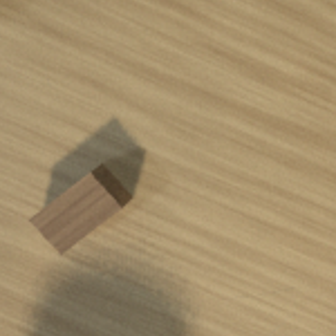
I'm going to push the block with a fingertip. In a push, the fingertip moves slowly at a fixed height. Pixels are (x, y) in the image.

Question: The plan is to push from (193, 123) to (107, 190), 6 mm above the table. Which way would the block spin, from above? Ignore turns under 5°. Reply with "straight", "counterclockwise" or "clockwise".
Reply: straight
